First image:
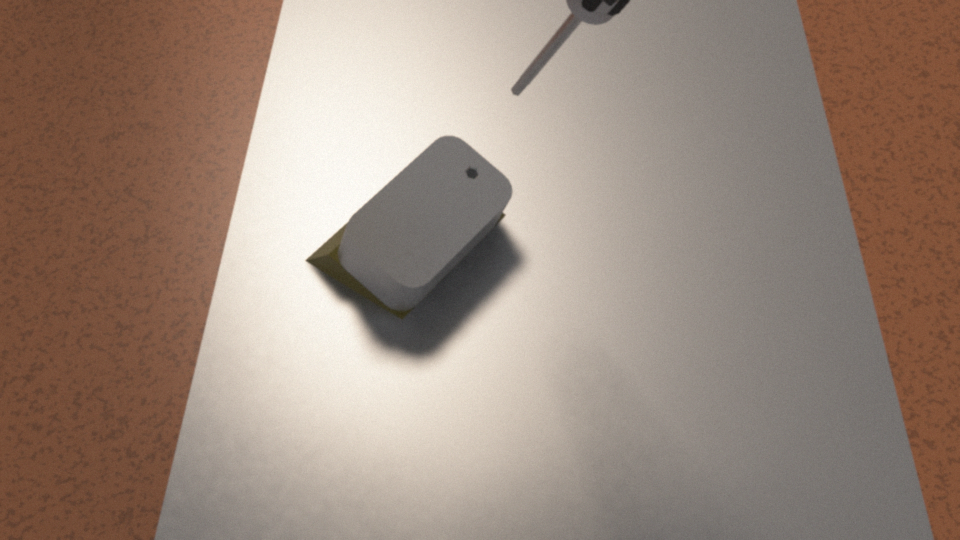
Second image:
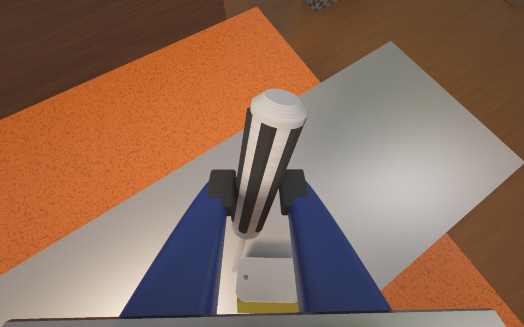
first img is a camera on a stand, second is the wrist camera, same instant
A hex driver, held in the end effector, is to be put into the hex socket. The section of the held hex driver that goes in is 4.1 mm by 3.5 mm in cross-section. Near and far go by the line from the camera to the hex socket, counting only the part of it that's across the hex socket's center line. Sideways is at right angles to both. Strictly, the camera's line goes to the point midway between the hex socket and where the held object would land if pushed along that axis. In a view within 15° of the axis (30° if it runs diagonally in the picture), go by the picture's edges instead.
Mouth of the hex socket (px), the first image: [472, 172]
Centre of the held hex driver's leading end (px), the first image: [516, 90]
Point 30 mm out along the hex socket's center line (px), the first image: [494, 129]
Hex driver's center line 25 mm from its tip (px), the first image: [539, 62]
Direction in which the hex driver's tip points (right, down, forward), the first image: [-0.27, 0.21, 0.94]
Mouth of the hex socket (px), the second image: [245, 276]
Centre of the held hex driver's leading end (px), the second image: [234, 270]
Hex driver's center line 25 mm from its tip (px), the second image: [237, 257]
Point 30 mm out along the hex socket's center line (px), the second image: [243, 272]
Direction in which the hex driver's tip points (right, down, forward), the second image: [-0.19, 0.71, 0.67]
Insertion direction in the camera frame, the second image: [-0.01, 0.61, 0.79]
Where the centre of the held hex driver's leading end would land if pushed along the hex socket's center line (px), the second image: [239, 278]
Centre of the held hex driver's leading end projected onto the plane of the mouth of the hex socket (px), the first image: [480, 161]
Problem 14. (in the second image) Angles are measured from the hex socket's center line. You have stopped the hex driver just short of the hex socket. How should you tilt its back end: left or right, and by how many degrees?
Left, 10°
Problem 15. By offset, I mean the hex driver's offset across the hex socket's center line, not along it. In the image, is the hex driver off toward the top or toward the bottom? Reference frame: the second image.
Bottom
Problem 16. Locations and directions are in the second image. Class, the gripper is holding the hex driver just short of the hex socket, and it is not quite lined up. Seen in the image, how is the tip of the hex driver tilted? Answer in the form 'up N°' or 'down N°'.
down 9°
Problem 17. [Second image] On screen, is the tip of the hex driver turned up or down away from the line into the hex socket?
down
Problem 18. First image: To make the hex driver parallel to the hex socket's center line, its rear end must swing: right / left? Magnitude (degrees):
6° left
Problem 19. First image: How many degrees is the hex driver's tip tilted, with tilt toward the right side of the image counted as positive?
-6°
